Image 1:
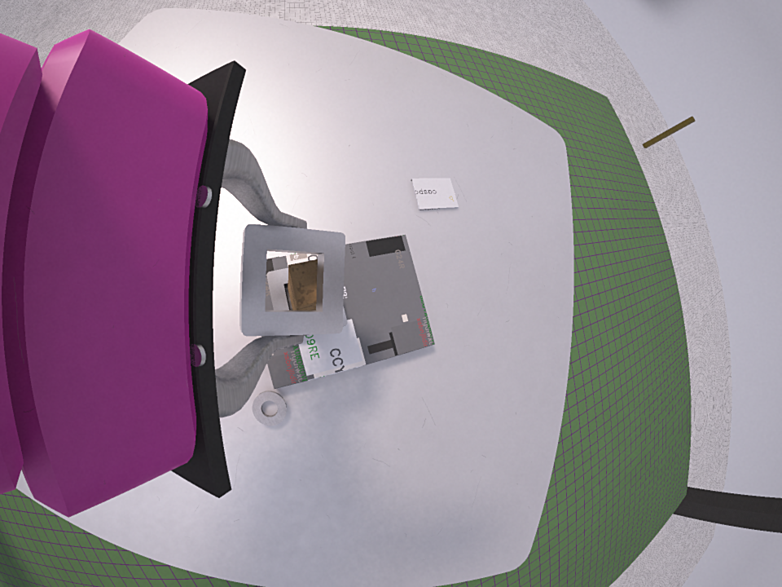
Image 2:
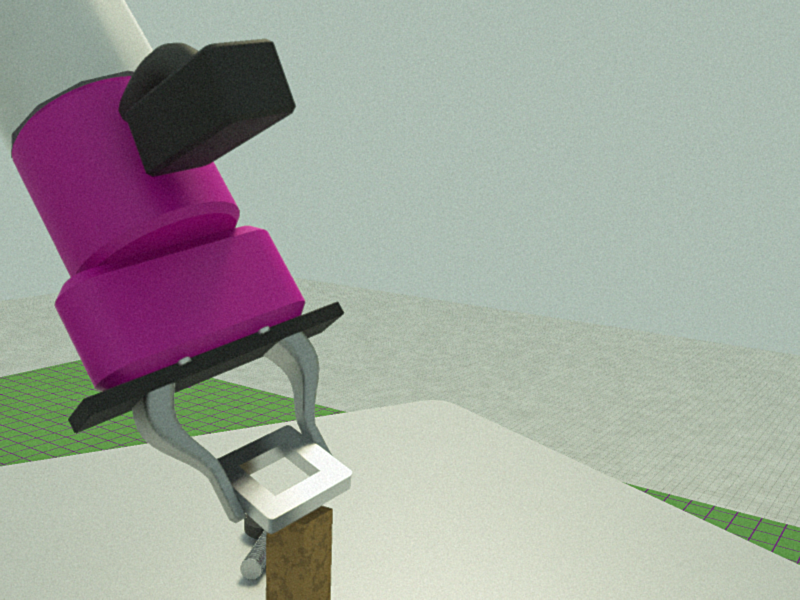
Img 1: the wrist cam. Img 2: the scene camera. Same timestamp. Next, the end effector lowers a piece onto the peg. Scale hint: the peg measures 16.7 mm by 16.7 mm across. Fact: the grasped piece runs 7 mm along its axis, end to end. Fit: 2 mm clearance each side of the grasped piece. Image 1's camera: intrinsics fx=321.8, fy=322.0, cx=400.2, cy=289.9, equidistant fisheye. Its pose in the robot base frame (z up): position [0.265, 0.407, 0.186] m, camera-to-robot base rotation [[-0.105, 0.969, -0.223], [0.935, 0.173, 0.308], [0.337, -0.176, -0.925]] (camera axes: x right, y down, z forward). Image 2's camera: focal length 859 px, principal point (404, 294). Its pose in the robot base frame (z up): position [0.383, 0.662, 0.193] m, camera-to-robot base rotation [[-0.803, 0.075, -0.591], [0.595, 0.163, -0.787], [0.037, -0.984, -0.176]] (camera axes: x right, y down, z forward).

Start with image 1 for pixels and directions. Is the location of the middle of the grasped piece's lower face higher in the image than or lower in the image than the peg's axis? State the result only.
lower
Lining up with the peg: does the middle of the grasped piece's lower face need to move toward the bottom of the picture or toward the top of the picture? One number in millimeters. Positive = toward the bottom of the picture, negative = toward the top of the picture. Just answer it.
-2.4
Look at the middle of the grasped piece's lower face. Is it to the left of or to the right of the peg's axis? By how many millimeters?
left, 9.0 mm
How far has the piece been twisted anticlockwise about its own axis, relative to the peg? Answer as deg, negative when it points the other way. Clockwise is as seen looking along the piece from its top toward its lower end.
-12
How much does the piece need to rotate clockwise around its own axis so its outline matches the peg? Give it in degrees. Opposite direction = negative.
-12
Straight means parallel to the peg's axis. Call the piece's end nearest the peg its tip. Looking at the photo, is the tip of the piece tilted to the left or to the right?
To the left.
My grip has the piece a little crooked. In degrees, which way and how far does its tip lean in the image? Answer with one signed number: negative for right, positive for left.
15°
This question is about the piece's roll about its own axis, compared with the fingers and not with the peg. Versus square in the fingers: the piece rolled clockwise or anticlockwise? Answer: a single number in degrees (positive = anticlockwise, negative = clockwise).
0
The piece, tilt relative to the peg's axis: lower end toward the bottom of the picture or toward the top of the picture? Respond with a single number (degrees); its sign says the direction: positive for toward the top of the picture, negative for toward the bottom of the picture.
10
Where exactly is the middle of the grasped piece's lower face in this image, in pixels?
(290, 281)
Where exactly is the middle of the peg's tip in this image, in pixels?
(313, 281)
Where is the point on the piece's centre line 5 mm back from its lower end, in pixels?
(293, 281)
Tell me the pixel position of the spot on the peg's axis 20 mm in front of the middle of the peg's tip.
(318, 268)
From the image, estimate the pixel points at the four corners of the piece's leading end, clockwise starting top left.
(243, 226), (338, 235), (335, 330), (239, 333)
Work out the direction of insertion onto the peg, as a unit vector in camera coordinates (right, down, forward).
[-0.34, 0.18, 0.92]
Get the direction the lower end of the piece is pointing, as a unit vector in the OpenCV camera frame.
[-0.57, -0.02, 0.82]
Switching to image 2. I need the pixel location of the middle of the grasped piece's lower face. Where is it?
(280, 483)
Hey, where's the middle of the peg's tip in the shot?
(300, 510)
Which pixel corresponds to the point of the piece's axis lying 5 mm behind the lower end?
(280, 472)
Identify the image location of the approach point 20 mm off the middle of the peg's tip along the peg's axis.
(301, 457)
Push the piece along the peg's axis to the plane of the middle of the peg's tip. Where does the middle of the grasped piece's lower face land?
(279, 504)
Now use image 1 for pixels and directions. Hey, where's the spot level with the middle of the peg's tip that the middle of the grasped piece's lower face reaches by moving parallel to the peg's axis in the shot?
(290, 285)
